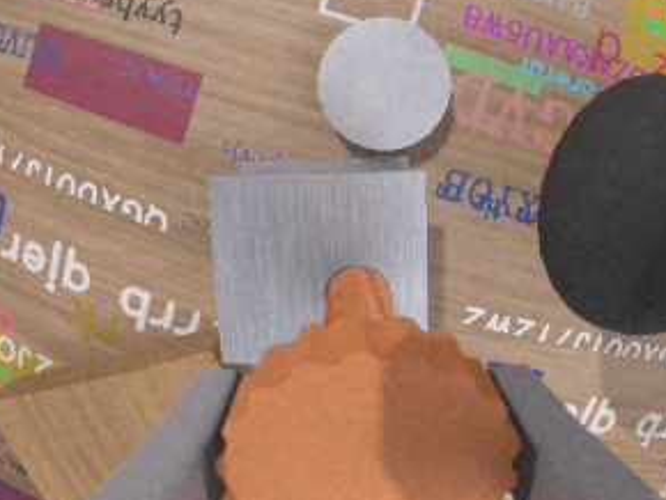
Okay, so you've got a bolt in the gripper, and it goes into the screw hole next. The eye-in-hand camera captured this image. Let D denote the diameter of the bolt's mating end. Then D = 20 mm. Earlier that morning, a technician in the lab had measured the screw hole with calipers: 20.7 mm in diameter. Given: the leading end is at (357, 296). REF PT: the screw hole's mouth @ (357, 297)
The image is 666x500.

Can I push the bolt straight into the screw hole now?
Yes. It's lined up and straight, so slide it straight in.

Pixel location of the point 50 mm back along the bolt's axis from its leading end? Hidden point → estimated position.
(362, 372)

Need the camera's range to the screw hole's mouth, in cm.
16.8 cm

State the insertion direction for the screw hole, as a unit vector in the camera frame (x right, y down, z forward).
[0.00, 0.00, 1.00]

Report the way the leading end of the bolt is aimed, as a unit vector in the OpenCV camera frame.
[0.00, 0.00, 1.00]

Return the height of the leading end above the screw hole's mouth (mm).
0.2 mm

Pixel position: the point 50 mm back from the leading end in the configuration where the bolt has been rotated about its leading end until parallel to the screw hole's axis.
(361, 372)

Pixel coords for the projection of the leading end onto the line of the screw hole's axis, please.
(357, 297)

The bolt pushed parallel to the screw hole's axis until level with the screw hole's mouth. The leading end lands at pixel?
(357, 296)
